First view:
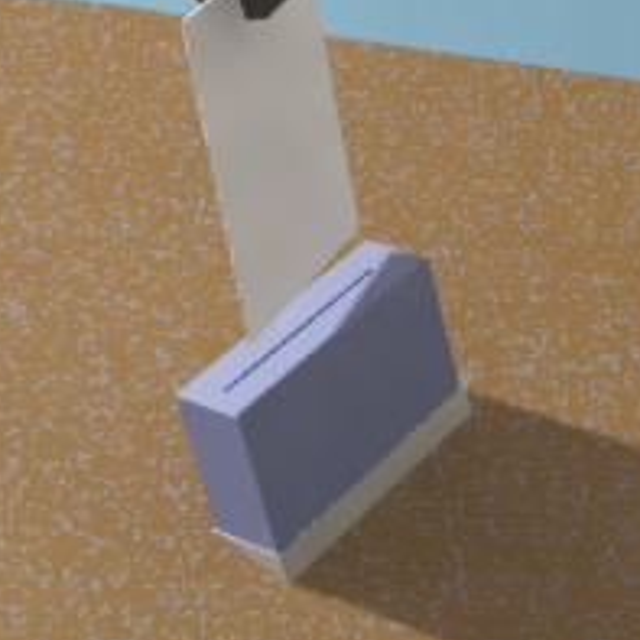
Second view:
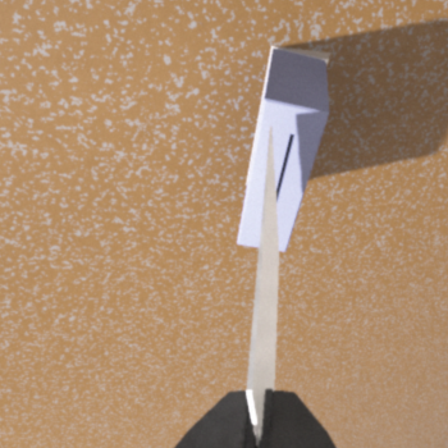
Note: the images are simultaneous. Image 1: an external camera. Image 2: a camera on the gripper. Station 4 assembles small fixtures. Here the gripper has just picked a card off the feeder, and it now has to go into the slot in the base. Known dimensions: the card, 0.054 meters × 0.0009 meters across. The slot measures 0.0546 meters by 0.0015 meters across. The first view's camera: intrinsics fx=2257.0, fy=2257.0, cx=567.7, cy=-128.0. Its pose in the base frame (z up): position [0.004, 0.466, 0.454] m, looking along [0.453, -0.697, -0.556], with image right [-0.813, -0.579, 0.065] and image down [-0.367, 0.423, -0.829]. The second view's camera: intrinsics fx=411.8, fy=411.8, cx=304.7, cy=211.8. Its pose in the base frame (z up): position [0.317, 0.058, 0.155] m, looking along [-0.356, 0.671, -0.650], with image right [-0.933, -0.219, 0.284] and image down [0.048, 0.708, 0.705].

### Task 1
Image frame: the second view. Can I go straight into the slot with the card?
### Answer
No. Tilt the card's back end 3° away from the camera, pivoting on its tip. Twist it 13° clockwise, as seen from its back end. Shift the card 1 mm right and 7 mm away from the camera. Then guide it straight in.
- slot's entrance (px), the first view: (300, 328)
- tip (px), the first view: (306, 284)
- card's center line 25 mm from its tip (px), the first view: (289, 197)
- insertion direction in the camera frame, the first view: [0.18, 0.90, 0.39]
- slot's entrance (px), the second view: (277, 193)
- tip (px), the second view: (275, 193)
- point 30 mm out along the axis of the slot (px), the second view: (272, 252)
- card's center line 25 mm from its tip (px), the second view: (272, 242)
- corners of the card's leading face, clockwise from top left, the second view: (269, 129), (272, 129), (279, 244), (276, 244)
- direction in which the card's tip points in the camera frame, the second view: [-0.02, -0.65, 0.76]
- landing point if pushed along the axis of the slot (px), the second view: (276, 179)
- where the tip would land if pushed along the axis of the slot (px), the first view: (314, 311)

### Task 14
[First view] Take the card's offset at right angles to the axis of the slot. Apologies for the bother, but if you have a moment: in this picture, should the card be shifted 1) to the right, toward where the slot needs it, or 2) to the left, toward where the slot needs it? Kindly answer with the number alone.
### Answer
2

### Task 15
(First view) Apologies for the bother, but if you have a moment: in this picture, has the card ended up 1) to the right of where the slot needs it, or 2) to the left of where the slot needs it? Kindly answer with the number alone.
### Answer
1
